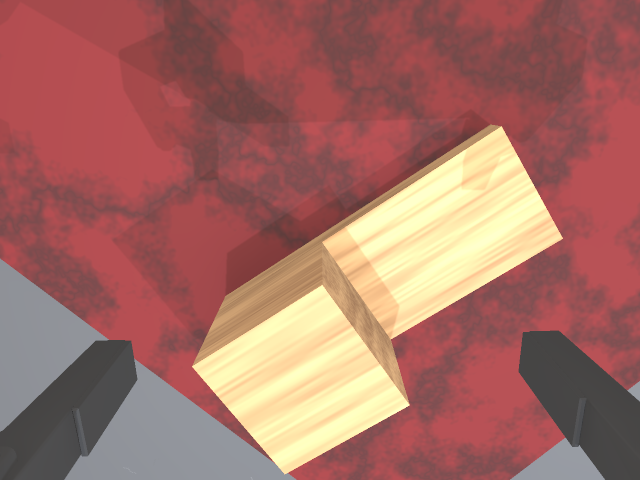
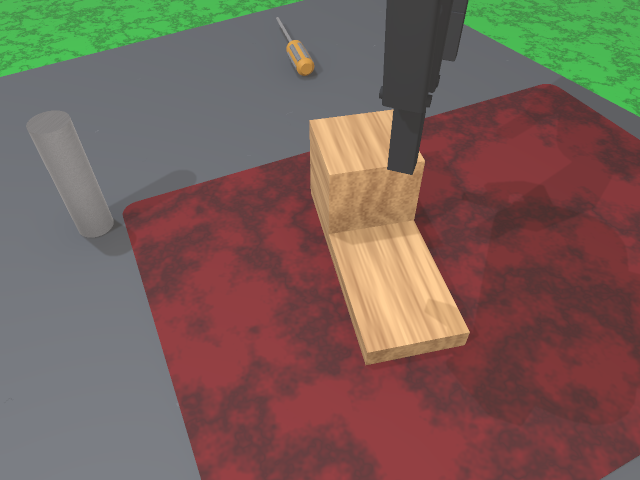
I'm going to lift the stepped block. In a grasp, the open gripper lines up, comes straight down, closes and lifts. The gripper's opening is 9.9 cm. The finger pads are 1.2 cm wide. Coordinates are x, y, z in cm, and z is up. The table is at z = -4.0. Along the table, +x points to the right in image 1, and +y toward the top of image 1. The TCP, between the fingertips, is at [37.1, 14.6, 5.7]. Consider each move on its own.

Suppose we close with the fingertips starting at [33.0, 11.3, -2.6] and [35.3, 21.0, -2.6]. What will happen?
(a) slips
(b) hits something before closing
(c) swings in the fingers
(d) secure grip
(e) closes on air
b

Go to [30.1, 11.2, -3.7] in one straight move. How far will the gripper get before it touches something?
About 6.0 cm

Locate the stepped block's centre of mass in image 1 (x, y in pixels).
[339, 315]

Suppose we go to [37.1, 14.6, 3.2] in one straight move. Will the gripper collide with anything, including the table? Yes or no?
No

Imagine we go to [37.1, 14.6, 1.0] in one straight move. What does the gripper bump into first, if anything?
Nothing

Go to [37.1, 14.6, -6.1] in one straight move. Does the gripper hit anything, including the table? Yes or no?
Yes

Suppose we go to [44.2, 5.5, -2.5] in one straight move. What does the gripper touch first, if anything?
The stepped block
